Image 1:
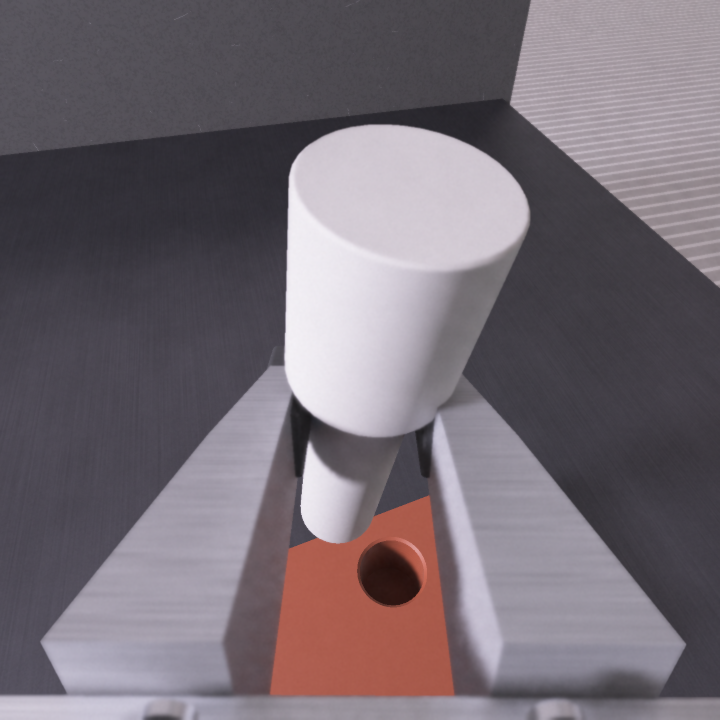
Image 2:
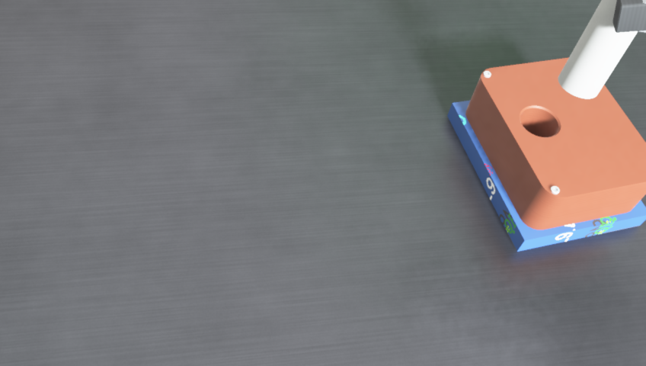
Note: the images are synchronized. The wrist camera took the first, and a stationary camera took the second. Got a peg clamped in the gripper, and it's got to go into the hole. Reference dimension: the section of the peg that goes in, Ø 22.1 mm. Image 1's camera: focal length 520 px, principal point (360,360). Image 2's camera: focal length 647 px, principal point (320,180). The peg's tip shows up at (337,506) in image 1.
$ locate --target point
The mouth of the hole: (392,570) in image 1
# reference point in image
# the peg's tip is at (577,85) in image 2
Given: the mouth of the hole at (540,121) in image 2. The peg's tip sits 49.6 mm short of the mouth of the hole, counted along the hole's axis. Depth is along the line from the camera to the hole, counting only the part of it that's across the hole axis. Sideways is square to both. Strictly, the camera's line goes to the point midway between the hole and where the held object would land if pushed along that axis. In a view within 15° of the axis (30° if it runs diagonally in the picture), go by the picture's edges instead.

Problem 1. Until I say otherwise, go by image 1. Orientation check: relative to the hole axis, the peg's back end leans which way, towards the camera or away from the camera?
Towards
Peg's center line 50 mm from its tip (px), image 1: (358,417)
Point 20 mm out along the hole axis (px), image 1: (394,548)
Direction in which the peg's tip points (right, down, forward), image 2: [-0.18, 0.67, 0.71]
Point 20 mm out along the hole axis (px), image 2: (552,98)
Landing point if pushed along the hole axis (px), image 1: (342,569)
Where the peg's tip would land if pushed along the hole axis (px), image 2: (542,144)
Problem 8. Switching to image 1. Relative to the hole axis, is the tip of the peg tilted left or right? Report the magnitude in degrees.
Left, 8°
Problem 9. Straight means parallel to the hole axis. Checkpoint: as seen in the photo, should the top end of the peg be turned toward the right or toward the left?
left
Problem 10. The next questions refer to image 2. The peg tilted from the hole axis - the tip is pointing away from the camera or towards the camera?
Towards
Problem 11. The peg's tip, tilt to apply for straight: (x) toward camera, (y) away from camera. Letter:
y
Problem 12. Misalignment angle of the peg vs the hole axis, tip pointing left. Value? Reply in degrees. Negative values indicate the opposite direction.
0
